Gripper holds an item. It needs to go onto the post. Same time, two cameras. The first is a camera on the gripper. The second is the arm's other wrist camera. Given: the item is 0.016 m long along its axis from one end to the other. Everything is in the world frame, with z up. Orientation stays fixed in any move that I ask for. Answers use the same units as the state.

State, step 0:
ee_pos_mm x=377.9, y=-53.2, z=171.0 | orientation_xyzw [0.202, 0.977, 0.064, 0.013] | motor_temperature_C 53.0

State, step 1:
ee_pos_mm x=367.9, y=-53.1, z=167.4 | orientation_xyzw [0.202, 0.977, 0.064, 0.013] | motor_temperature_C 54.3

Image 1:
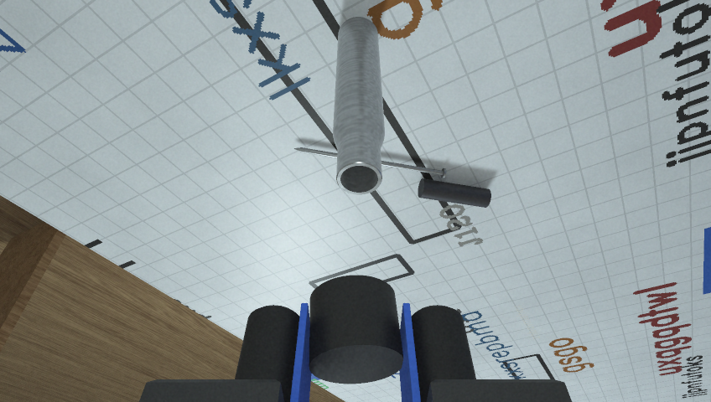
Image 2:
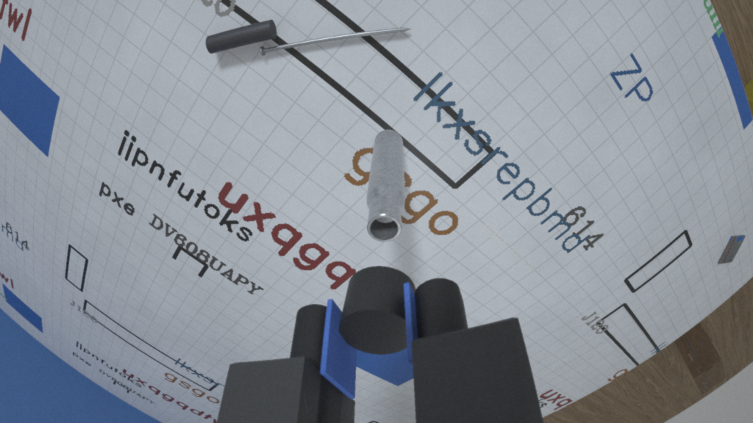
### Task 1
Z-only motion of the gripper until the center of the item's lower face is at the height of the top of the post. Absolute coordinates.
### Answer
x=367.9, y=-53.1, z=132.9

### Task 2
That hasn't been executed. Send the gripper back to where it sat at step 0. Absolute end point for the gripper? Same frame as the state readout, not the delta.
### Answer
x=377.9, y=-53.2, z=171.0
